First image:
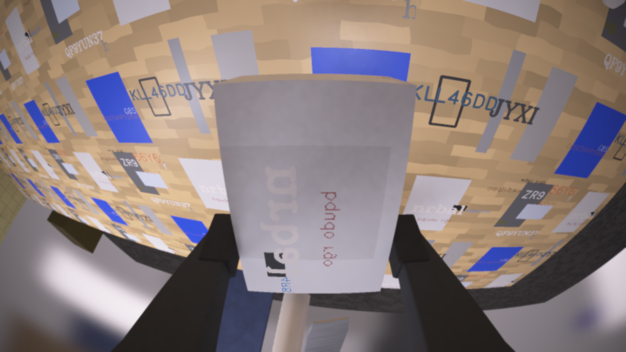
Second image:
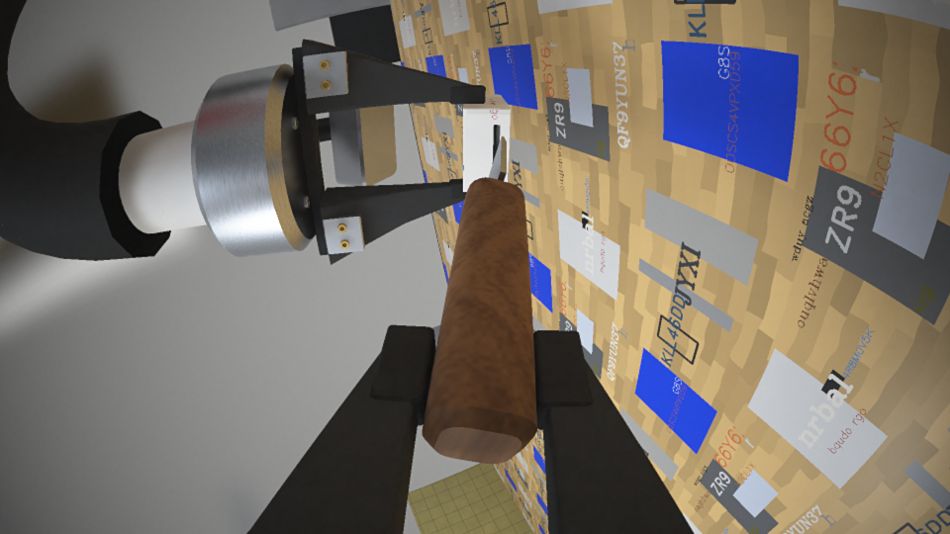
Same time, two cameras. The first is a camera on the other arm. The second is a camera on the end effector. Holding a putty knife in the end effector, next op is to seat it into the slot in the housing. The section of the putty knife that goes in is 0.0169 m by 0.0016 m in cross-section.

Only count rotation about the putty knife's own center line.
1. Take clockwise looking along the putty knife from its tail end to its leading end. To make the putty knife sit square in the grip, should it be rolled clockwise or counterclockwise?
counterclockwise

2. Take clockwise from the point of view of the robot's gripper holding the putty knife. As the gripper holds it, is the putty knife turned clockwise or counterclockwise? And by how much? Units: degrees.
clockwise, 14 degrees

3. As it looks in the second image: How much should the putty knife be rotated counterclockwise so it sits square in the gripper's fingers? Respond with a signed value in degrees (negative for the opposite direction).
14

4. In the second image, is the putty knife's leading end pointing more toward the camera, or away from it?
away

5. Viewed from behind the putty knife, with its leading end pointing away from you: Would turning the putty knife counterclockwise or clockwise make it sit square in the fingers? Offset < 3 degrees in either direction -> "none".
counterclockwise
